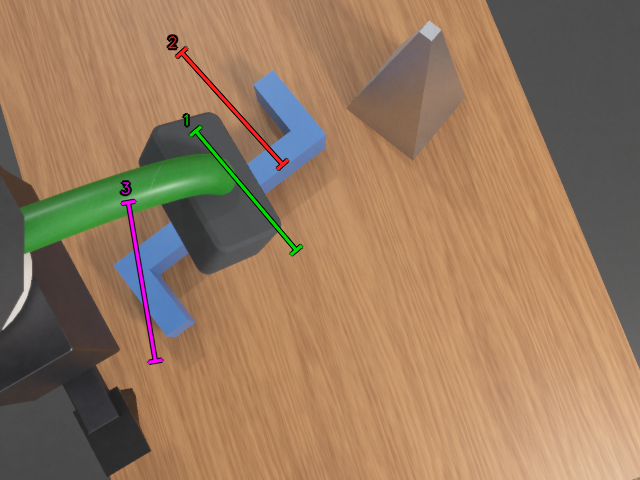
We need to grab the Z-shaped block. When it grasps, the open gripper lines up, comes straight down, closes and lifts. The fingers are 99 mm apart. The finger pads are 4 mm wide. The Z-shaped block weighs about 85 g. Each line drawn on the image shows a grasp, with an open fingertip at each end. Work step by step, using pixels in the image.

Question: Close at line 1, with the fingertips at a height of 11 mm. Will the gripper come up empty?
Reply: Open fingertips: [195, 131] and [296, 250]
Way in: clear.
The fingers overlap it by 17 mm from their tips.
Width at the pads: 15 mm
Once gripped, the pads press on it head-on.
Weight: about 85 g
Center of mass: [224, 204], 15 mm horizontally from the middle of where it's gripped
The pads can hold that.
Answer: No
